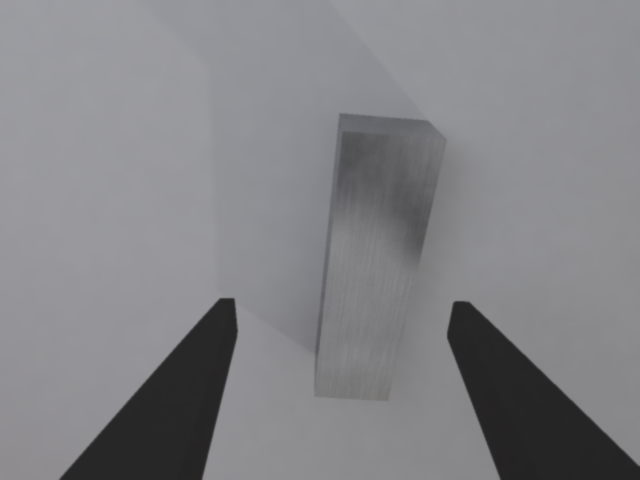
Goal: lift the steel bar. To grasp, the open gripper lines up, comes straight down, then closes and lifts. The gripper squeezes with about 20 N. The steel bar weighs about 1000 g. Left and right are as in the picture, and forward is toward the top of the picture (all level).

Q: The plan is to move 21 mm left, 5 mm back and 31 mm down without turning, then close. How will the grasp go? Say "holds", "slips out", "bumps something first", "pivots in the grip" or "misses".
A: bumps something first
